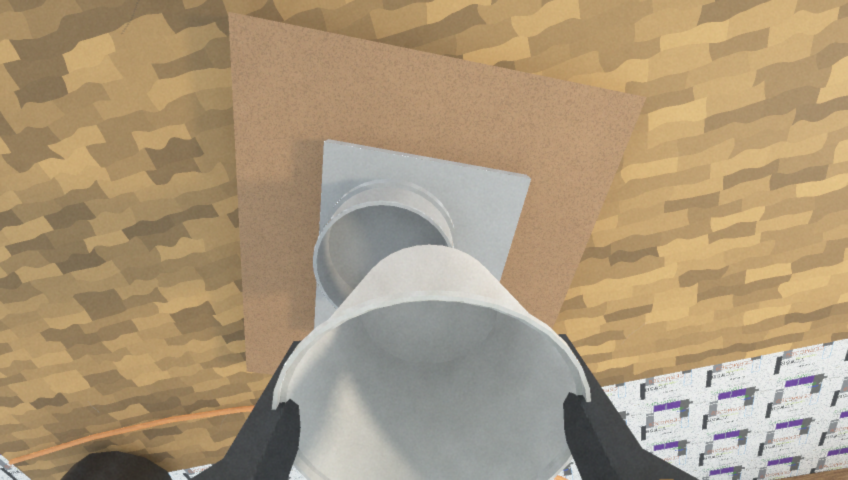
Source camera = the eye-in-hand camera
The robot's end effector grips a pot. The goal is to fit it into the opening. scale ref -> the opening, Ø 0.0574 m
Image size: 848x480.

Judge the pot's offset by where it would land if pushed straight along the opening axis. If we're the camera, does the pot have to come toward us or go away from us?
toward us

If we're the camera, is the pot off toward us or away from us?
away from us
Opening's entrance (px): (385, 270)
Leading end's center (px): (428, 309)
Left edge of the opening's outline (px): (316, 264)
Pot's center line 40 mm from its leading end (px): (431, 396)
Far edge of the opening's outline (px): (381, 324)
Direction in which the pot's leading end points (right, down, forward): [-0.01, -0.41, 0.91]
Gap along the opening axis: 20 mm
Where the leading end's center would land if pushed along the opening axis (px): (428, 281)
